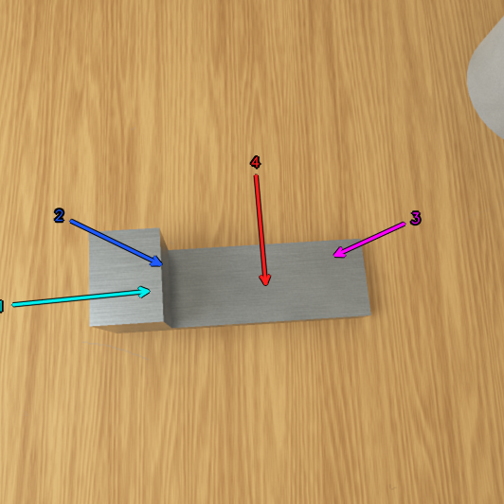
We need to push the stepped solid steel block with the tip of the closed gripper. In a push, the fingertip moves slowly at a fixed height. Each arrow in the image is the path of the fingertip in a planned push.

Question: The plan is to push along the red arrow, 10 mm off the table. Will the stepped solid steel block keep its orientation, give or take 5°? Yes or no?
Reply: No
